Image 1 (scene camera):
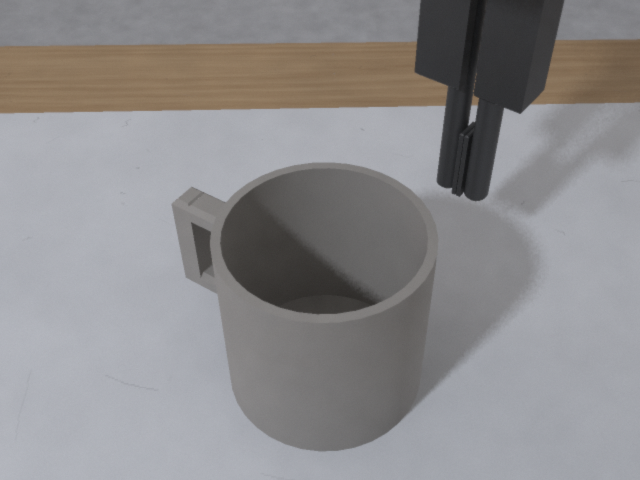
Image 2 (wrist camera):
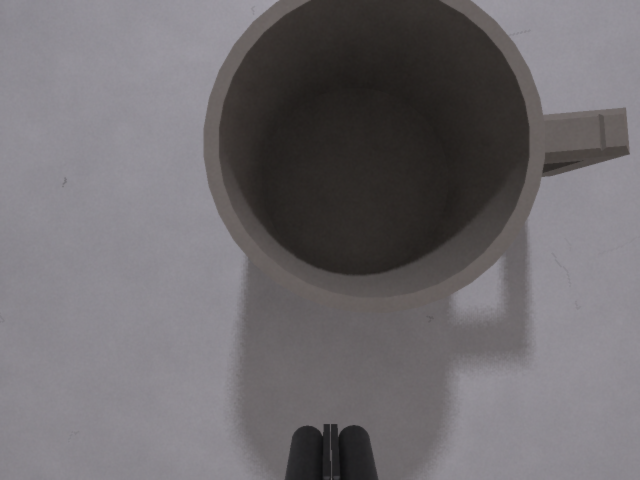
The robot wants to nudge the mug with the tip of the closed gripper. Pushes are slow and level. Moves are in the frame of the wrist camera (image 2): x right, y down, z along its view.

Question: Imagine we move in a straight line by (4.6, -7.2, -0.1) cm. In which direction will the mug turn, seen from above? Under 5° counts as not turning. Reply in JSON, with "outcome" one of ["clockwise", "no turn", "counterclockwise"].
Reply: {"outcome": "counterclockwise"}

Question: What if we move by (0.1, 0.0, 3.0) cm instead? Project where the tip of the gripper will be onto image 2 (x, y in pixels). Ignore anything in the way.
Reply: (330, 405)

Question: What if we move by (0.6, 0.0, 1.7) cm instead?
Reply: (348, 418)

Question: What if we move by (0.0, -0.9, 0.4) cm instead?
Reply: (330, 406)
